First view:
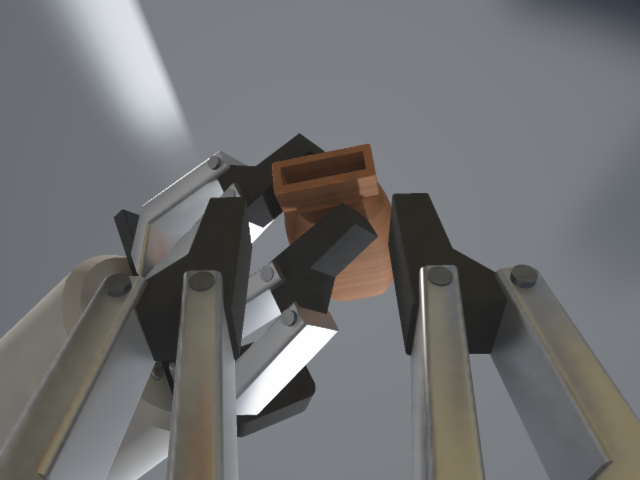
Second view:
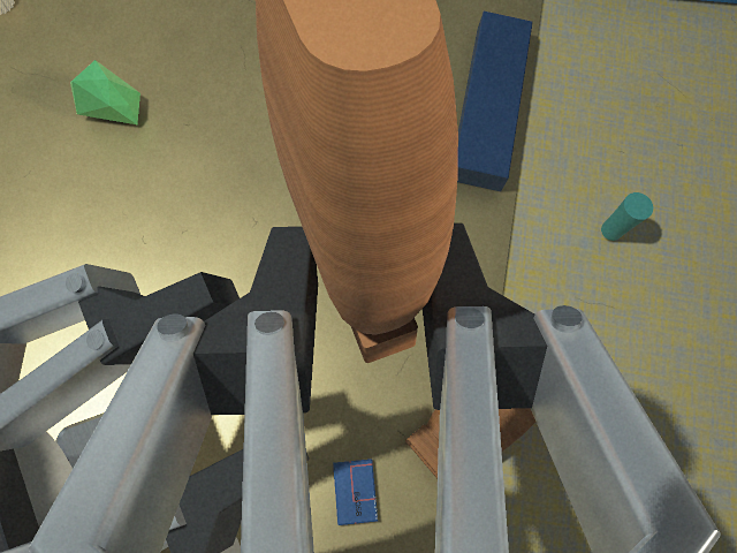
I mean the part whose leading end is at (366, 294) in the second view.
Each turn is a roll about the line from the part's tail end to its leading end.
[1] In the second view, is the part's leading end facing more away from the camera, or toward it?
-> away
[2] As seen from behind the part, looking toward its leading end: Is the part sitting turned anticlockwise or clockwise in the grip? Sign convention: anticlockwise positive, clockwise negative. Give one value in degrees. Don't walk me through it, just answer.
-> 19
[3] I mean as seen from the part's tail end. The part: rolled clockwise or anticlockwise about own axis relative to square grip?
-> anticlockwise
